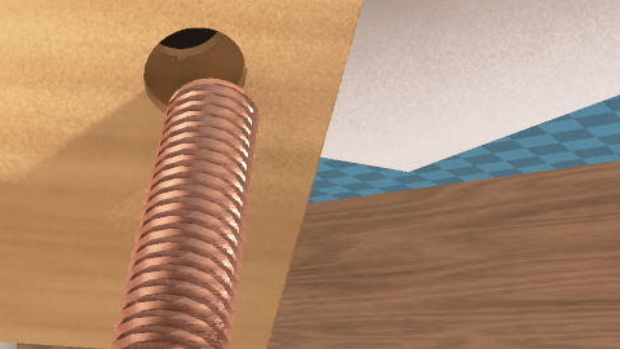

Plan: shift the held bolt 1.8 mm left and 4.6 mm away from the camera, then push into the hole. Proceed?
No. That move goes the wrong way. Tilt the held bolt's rear end 14° right and 9° toward the camera, pivoting on its leading end. Move the held bolt 1.8 mm left and 4.6 mm toward the camera. Then guide it straight in.
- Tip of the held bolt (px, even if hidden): [213, 113]
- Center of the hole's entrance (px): [194, 75]
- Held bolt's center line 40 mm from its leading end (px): [178, 299]
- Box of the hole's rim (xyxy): [143, 27, 246, 120]
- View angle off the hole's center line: 27°
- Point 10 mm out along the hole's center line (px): [199, 104]
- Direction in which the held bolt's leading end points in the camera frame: [0.20, -0.73, 0.65]
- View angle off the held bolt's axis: 41°
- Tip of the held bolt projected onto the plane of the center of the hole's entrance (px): [209, 97]
